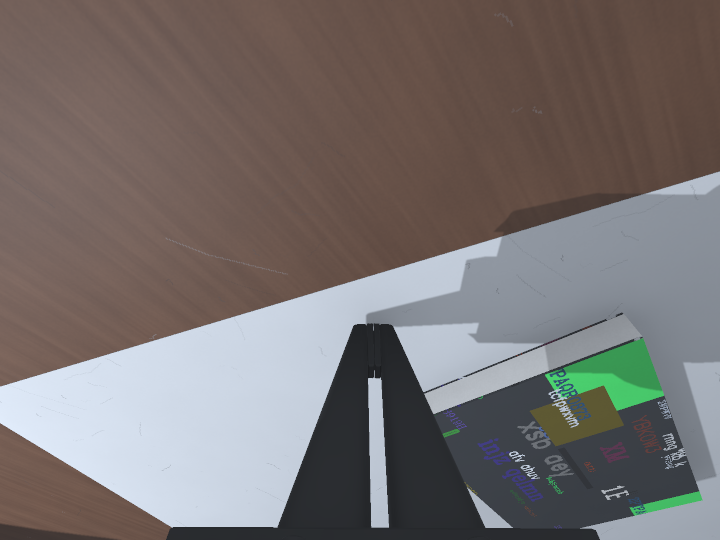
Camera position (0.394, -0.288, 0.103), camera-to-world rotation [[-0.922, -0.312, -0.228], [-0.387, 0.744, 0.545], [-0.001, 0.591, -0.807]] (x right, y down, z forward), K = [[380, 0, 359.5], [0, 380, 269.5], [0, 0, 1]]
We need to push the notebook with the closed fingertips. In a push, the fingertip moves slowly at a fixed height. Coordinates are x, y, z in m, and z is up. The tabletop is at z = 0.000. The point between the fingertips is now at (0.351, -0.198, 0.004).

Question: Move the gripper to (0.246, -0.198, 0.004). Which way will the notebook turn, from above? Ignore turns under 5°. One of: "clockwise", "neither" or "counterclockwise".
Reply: clockwise

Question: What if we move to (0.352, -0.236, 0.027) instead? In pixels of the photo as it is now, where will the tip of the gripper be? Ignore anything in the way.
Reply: (431, 293)

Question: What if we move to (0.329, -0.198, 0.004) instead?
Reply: (427, 345)
